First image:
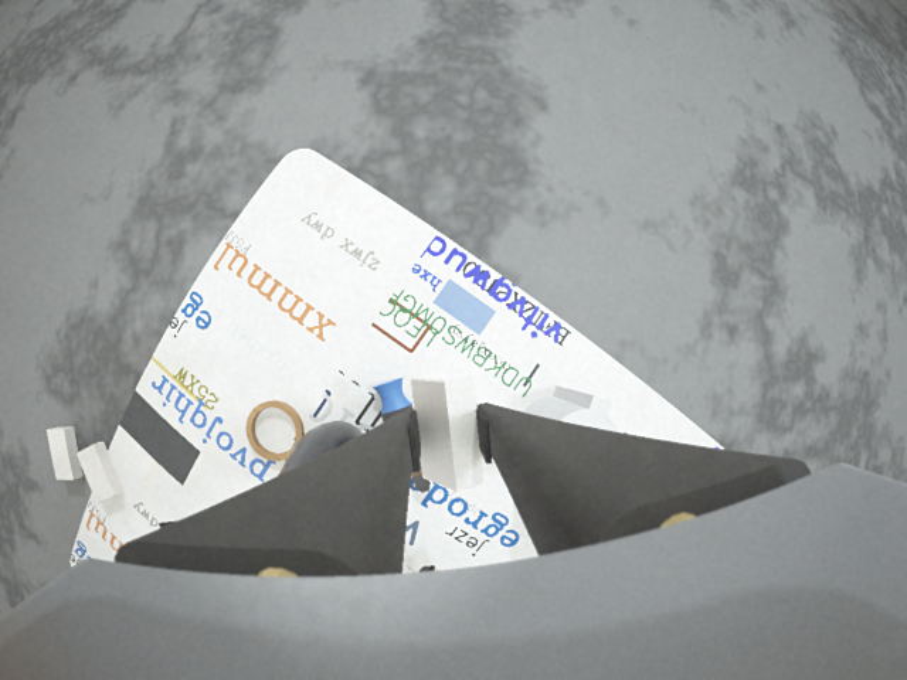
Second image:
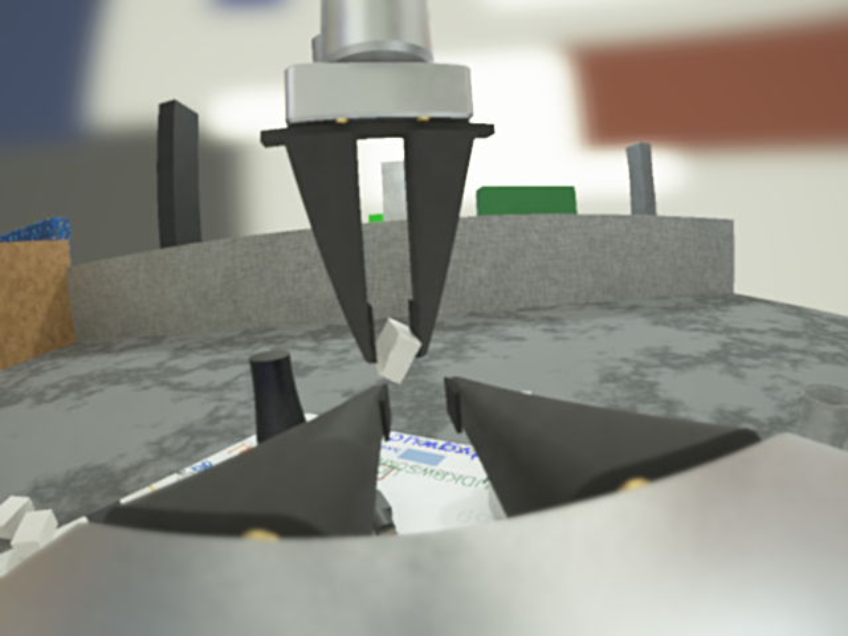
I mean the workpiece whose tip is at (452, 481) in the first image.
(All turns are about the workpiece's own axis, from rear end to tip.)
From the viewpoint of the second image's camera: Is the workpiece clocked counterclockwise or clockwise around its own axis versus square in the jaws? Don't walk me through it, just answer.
clockwise
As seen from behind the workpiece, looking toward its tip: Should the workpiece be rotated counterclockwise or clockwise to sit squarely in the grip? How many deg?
32 degrees clockwise
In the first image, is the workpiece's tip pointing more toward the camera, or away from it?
away
